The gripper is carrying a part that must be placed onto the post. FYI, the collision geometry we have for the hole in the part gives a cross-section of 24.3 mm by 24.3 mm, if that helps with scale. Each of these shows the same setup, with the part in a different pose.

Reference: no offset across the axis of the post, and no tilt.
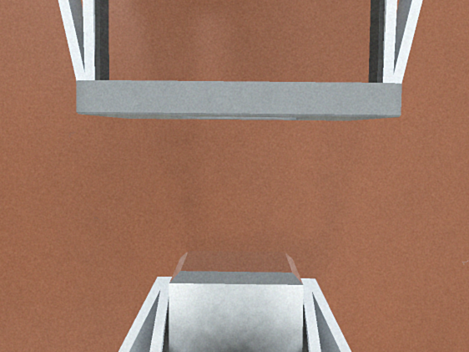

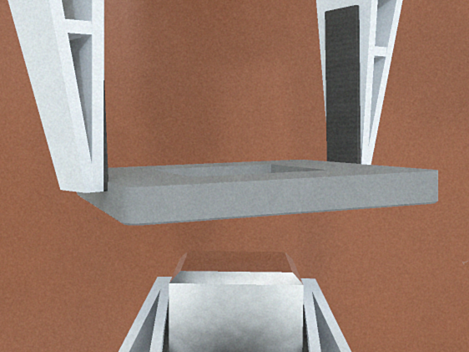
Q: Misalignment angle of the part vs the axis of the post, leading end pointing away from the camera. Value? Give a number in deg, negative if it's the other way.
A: 0.0
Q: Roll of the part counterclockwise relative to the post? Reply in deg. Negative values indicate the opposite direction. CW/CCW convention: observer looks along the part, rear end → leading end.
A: +20.9
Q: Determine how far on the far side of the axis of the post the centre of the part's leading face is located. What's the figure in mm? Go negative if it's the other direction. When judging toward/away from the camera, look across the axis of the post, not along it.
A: -8.4
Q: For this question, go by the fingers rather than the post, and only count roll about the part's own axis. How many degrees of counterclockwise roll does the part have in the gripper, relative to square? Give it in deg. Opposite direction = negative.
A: -18.8
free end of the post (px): (236, 260)
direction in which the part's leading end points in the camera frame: [0.03, 1.00, 0.08]

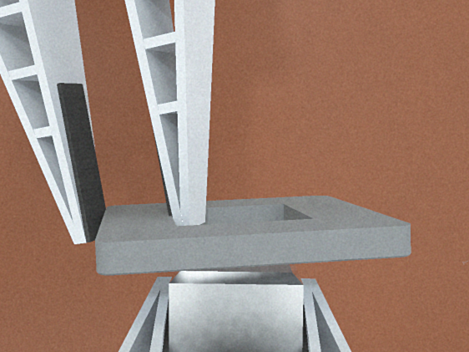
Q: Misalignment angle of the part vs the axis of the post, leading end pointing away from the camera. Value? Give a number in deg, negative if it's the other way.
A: +0.1
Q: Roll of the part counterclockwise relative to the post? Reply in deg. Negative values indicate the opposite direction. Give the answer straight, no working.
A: +8.9
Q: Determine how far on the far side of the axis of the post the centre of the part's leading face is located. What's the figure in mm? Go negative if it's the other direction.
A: -0.2
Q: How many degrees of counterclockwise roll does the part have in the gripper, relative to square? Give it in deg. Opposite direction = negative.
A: +27.3
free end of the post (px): (236, 260)
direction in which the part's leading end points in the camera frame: [0.03, 1.00, 0.08]

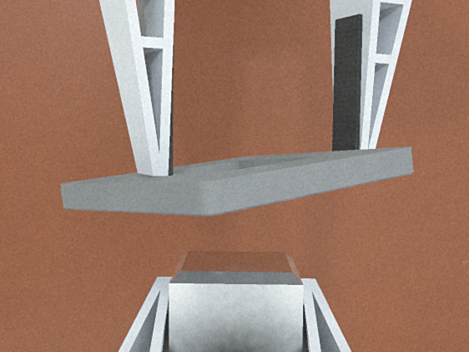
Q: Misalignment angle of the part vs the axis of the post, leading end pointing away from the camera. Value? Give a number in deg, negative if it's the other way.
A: 0.0
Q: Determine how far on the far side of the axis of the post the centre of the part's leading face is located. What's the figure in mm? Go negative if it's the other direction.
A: +3.4
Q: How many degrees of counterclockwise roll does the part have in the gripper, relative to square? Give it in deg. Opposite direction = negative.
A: +12.1
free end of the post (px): (236, 260)
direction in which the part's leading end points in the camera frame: [0.11, 0.99, 0.08]

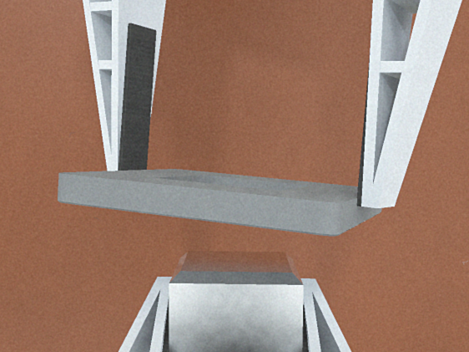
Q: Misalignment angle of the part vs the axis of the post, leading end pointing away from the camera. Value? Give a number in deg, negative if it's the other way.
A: -1.0
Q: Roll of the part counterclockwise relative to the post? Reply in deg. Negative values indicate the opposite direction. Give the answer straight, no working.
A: -19.9
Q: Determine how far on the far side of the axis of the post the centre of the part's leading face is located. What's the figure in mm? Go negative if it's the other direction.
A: +3.6
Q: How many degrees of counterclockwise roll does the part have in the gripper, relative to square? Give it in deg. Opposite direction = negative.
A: +12.5
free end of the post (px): (236, 260)
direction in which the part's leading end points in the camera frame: [-0.08, 0.99, 0.06]

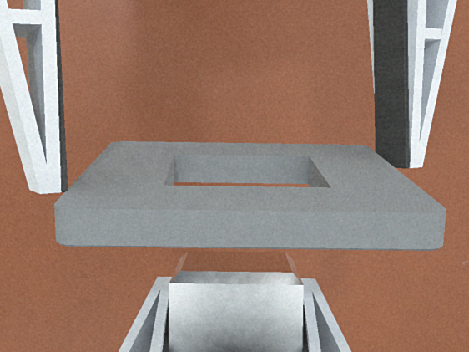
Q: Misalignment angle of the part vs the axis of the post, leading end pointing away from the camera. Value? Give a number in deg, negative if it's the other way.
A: +8.4
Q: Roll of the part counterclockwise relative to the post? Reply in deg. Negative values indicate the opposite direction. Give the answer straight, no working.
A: +1.7
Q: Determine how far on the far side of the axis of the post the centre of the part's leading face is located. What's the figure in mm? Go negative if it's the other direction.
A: -18.5
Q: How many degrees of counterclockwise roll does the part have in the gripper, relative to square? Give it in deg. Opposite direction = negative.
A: -25.1
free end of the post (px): (236, 260)
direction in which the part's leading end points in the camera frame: [-0.02, 0.97, 0.22]
